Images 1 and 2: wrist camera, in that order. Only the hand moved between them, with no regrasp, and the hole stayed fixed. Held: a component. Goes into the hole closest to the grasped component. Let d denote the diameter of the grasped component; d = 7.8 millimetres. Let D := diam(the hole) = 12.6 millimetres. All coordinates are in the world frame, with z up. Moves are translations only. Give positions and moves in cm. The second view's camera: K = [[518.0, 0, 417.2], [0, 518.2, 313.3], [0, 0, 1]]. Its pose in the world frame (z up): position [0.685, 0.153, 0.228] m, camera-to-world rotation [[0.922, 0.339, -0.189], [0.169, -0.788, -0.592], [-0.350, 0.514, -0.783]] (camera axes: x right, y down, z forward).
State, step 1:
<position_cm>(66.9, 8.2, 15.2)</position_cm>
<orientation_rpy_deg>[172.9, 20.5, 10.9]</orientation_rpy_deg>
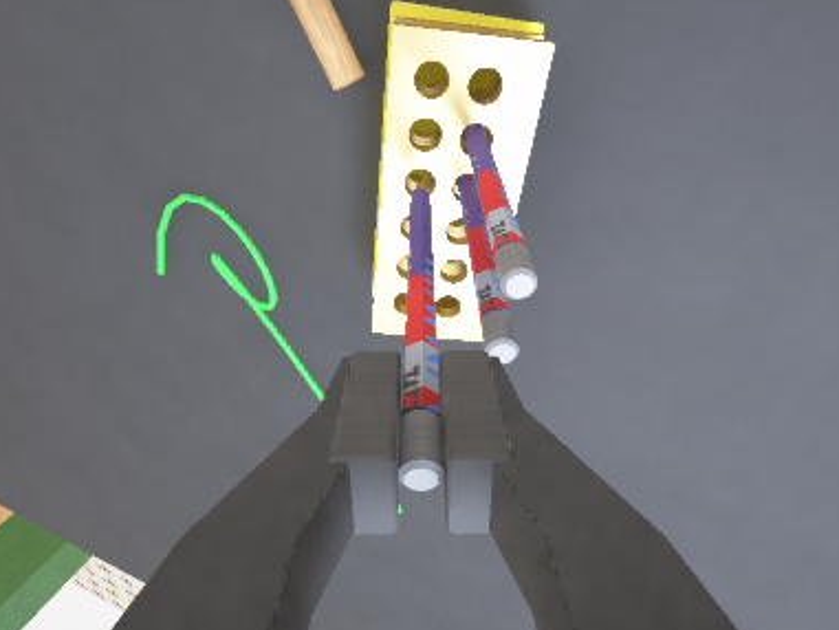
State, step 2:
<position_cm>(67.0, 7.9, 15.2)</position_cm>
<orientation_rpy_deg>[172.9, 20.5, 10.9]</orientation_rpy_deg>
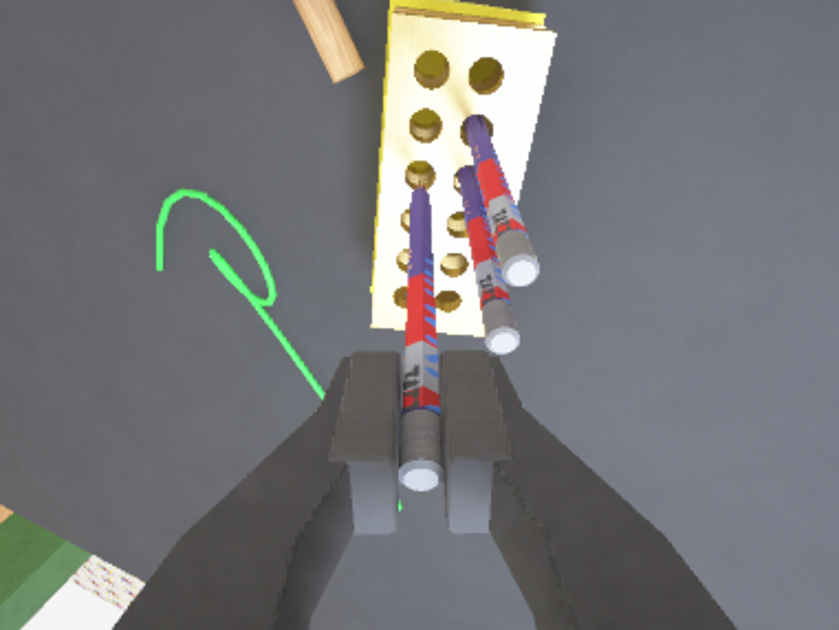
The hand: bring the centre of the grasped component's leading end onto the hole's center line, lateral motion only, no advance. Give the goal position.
(67.0, 7.9, 15.2)

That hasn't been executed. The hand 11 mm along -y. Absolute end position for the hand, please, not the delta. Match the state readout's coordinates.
(67.0, 6.8, 15.2)
